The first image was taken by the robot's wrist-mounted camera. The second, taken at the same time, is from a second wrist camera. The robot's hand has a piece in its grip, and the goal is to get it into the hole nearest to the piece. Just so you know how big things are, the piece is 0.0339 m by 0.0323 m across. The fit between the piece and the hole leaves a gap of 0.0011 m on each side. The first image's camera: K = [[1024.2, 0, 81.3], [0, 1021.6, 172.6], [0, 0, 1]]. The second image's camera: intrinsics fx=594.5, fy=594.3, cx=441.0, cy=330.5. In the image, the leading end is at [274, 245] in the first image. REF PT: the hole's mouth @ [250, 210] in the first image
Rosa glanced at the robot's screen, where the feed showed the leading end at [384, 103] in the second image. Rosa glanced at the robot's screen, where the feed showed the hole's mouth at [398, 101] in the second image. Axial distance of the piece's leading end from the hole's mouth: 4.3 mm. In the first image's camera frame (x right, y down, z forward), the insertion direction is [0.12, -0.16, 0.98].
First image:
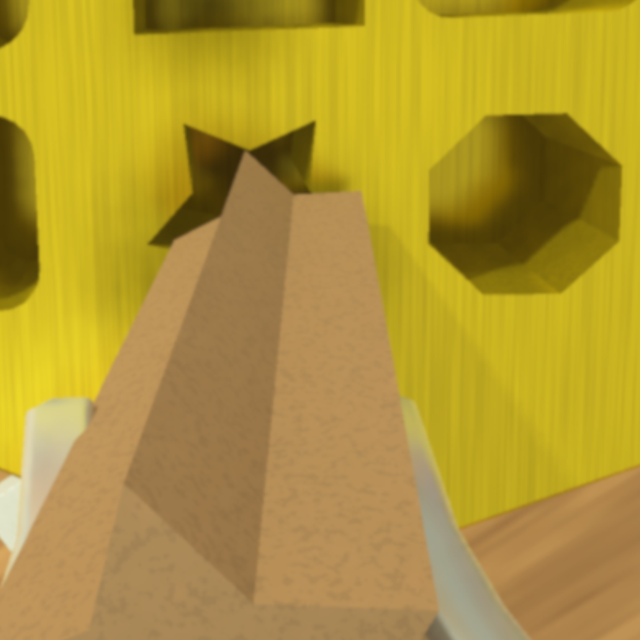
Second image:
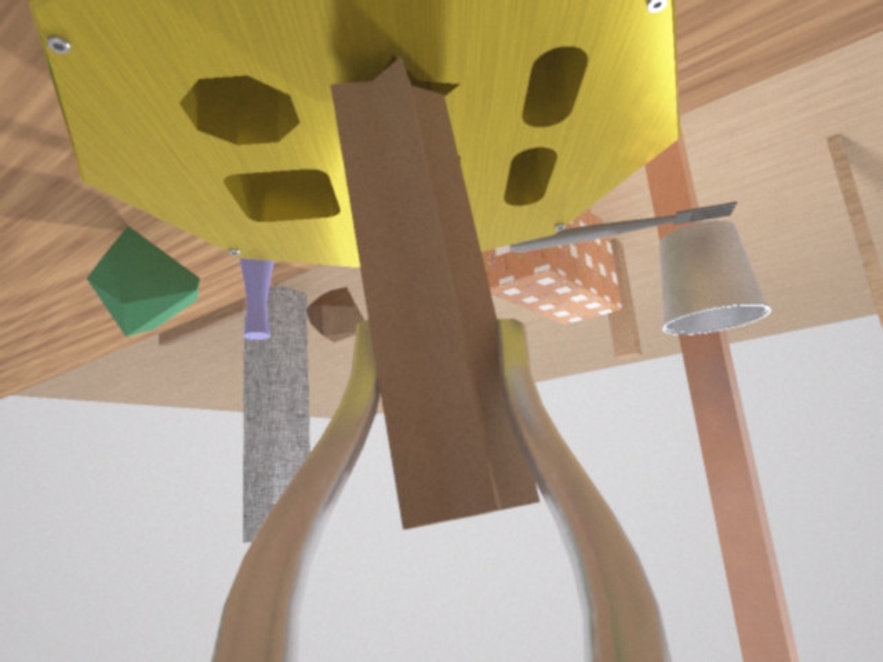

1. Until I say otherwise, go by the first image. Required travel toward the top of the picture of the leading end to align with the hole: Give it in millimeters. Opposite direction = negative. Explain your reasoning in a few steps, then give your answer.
Leading end at [274, 245], hole at [250, 210]
Gap along the axis ≈ 4.3 mm
Pushed straight in, it lands at [272, 240]
Its miss has a component of 29.4 px toward the bottom of the picture
Scale that way ≈ 5.4 px/mm
Offset = 29.4 / 5.4 = 5.4 mm
Final answer: 5.4
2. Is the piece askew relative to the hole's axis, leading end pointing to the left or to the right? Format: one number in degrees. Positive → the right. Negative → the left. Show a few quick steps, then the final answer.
Leading end at [274, 245]
50 mm back along its center line: [259, 349]
If it were straight, that would be at [300, 332]
The difference has a component of 40.9 px to the left
At about 7.82 px/mm, that's 40.9 / 7.82 = 5.2 mm
Its tail end leans asin(5.2 / 50) = 6° that way, so its leading end points to the right
Final answer: 6
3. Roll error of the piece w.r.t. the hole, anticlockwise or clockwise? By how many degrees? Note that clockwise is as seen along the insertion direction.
clockwise, 20°
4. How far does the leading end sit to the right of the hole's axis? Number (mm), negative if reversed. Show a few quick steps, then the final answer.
Leading end at [274, 245], hole at [250, 210]
Gap along the axis ≈ 4.3 mm
Pushed straight in, it lands at [272, 240]
Its miss has a component of 23.2 px to the right
Scale that way ≈ 5.6 px/mm
Offset = 23.2 / 5.6 = 4.1 mm
Final answer: 4.1
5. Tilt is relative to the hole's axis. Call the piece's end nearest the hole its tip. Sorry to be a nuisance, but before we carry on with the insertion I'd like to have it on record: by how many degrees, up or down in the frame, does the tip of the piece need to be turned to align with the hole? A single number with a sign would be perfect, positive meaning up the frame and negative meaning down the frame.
-3°
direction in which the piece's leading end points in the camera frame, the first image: [0.22, -0.21, 0.95]
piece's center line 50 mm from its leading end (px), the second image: [414, 255]
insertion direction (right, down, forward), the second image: [-0.08, -0.96, 0.27]
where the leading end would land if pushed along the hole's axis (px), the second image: [383, 90]
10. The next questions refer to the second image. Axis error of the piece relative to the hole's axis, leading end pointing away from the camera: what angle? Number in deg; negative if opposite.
3
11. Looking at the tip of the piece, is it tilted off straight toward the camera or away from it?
Away
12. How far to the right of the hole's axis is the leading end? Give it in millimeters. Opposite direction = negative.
-4.1
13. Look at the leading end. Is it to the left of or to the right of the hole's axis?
left
